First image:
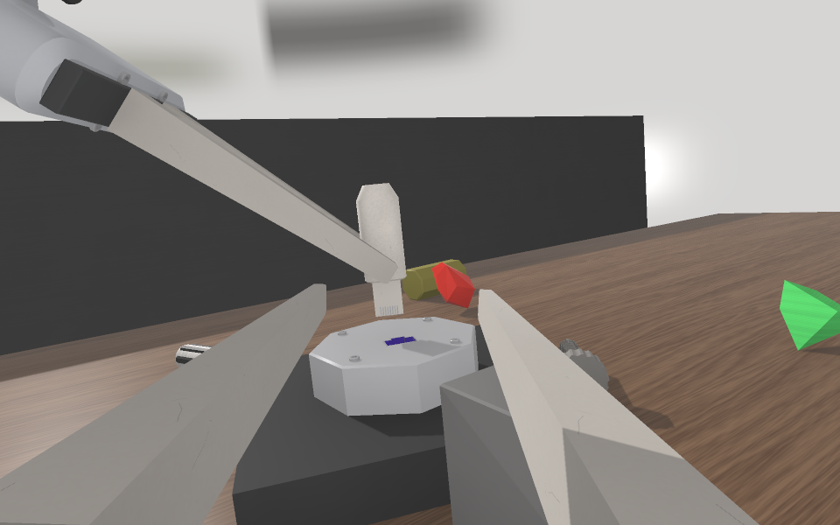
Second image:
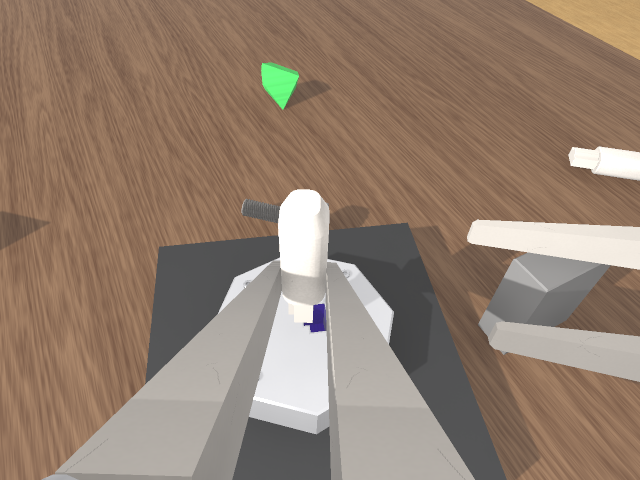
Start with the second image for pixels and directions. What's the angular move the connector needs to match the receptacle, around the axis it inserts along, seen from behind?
10 degrees counterclockwise
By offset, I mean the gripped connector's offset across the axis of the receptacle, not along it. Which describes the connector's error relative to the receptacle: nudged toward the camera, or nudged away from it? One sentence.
It's nudged toward the camera.
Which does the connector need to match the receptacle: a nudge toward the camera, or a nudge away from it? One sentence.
It needs a nudge away from the camera.
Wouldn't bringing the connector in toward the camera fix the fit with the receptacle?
No
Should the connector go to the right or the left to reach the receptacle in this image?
The right
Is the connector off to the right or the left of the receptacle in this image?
The left
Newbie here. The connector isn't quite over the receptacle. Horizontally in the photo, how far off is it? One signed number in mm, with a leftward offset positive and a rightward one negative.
+5.2 mm
